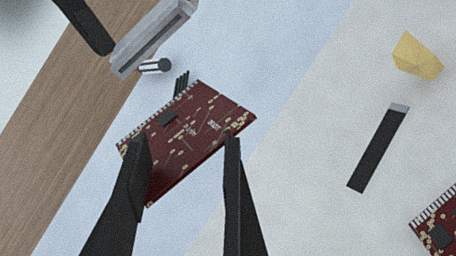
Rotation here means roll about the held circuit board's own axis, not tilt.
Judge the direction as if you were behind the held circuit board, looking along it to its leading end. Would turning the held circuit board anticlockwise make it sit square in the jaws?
no
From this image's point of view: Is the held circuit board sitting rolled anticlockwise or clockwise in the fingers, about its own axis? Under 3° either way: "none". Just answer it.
anticlockwise
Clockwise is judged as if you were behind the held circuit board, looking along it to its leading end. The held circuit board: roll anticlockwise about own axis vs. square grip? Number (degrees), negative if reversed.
32
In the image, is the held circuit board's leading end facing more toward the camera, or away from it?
away
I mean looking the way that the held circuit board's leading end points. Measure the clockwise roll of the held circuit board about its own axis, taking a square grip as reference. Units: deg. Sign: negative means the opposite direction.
-32
